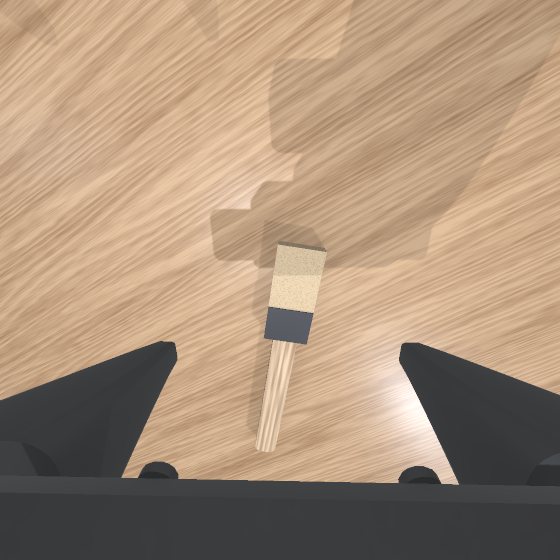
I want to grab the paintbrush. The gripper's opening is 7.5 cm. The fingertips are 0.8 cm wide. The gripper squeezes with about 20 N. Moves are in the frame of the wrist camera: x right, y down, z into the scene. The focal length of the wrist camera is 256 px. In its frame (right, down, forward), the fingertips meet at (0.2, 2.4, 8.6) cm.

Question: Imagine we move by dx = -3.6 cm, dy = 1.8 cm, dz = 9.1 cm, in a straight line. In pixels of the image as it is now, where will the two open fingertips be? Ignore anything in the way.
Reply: (178, 340) and (285, 341)

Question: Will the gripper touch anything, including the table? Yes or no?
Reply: No
